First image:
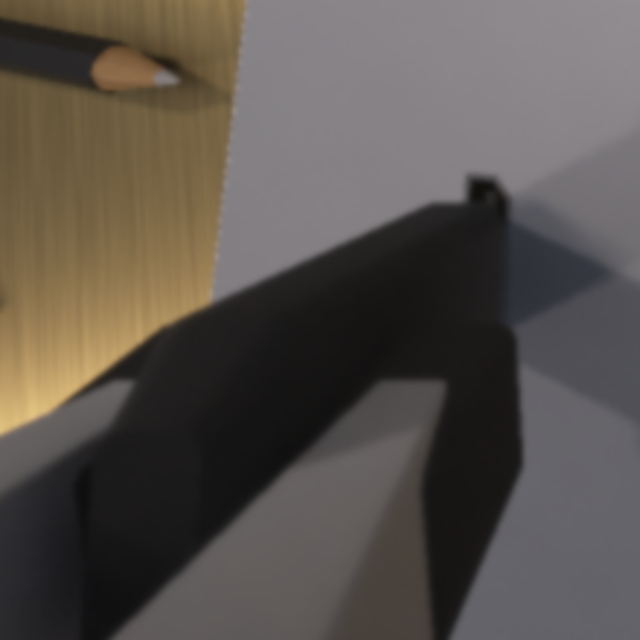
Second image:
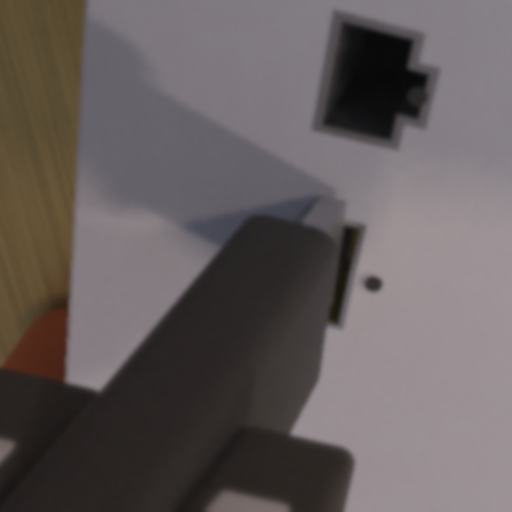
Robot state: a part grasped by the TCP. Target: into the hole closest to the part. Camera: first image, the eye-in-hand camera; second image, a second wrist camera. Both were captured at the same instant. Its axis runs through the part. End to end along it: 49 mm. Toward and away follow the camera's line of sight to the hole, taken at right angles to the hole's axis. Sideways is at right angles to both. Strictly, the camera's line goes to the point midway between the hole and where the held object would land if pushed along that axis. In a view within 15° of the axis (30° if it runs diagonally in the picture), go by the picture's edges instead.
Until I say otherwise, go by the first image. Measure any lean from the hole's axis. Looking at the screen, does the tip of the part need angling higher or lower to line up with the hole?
Lower
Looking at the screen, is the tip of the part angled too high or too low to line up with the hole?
Too high
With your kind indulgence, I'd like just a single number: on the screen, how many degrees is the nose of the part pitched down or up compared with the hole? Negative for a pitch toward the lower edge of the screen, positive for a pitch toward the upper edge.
+3°
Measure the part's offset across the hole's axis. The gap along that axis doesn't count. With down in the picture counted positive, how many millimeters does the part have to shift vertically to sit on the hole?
-4 mm
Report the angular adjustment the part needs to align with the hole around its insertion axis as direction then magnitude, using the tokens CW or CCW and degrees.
CW 3
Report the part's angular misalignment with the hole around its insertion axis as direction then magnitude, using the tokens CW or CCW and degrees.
CCW 3
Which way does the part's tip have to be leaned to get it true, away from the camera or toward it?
Toward
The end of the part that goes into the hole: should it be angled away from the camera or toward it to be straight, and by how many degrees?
Toward the camera, 5°
